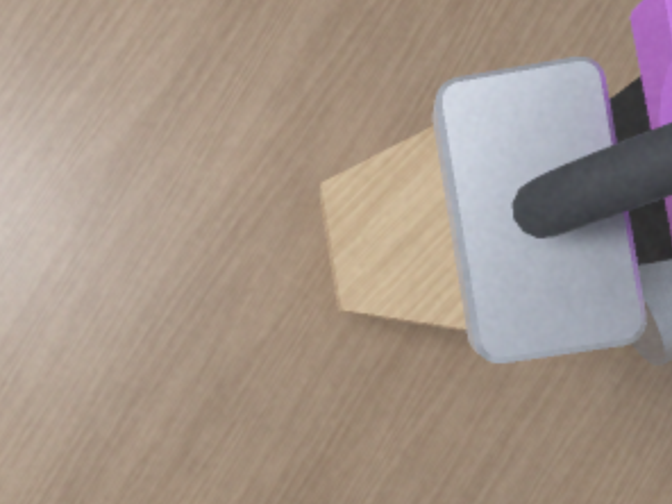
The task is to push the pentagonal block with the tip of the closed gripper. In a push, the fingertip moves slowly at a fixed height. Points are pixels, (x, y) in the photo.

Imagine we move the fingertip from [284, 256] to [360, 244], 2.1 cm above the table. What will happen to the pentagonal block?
It slides along with almost no turn.
